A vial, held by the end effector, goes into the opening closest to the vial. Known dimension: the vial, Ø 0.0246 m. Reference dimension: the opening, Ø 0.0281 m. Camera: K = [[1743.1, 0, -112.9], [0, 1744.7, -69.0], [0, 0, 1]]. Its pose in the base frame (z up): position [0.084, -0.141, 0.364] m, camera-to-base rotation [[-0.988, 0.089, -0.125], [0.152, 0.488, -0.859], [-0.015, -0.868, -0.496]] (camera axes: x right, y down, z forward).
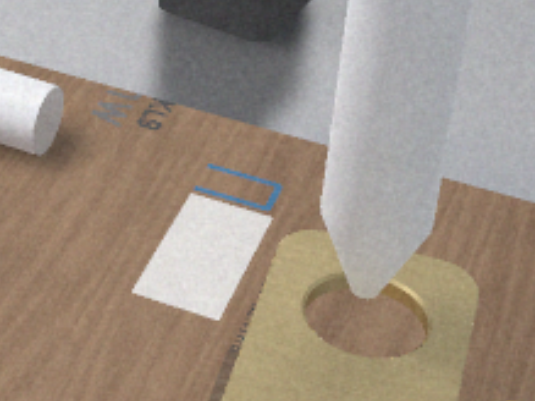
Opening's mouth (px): [366, 313]
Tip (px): [364, 289]
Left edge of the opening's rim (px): [305, 300]
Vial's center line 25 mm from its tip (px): [378, 204]
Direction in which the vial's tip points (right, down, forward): [0.02, 0.87, 0.50]
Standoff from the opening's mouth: 8.0 mm
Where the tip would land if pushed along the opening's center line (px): [360, 316]
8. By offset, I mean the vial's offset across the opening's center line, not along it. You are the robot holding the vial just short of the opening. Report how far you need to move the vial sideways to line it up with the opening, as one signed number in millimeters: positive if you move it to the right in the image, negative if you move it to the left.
+1.2 mm
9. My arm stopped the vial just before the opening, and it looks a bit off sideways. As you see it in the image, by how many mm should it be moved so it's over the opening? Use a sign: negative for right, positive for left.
-1.2 mm
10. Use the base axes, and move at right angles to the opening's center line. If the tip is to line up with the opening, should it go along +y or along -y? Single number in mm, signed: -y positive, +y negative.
0.6
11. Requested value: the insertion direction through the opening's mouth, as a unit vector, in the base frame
[0.00, 0.00, -1.00]
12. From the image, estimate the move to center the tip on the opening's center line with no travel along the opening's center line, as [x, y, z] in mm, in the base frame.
[-1.7, -0.6, 0.0]
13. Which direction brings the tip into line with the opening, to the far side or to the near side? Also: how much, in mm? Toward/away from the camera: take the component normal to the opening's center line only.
Far side, 1.4 mm
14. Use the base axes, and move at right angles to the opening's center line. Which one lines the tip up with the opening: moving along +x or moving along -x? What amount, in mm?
-x, 1.7 mm
